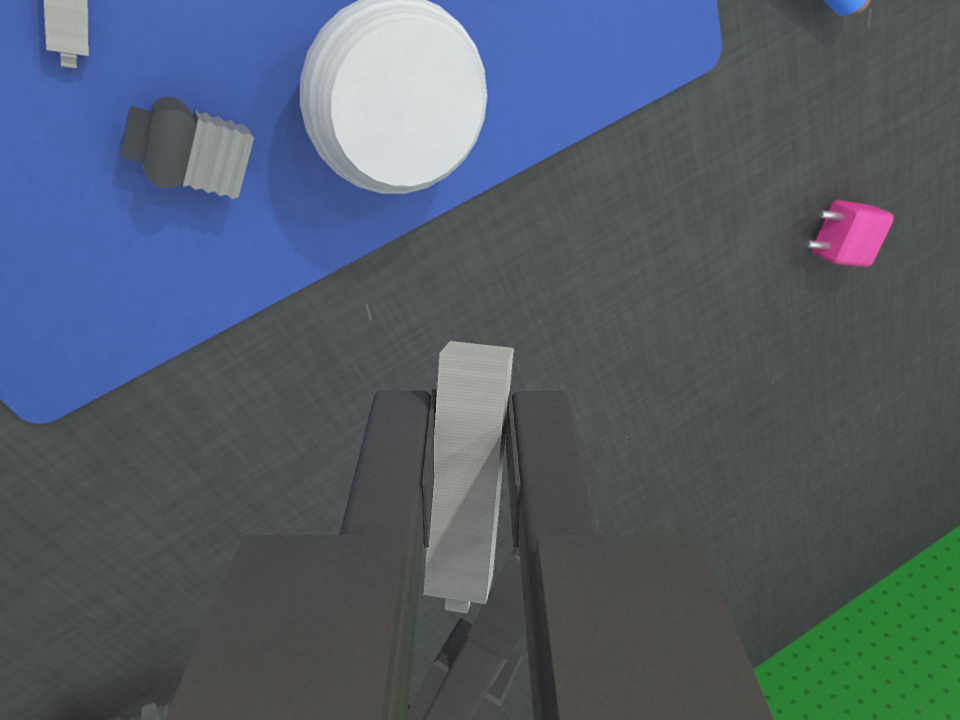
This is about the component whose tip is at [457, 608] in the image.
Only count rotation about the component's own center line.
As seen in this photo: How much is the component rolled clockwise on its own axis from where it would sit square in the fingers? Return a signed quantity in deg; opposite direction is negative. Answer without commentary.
9

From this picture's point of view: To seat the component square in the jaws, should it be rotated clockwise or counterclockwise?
counterclockwise
